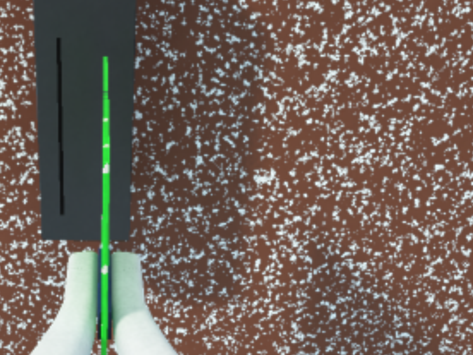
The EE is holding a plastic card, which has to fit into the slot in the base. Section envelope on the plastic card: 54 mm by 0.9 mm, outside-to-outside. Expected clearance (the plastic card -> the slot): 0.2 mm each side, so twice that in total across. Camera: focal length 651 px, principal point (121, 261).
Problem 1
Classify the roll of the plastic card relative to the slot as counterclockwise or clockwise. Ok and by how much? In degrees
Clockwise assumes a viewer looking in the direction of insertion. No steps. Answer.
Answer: 0°
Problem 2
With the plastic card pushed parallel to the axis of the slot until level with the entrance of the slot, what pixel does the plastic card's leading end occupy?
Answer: (104, 134)
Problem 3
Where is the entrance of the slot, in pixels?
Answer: (60, 132)
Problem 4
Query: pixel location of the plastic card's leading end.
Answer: (104, 160)
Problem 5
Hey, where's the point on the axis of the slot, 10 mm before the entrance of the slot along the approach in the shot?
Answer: (58, 141)
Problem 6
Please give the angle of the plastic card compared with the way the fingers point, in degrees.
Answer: 0°
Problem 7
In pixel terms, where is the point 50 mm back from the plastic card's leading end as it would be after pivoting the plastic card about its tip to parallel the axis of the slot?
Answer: (104, 236)
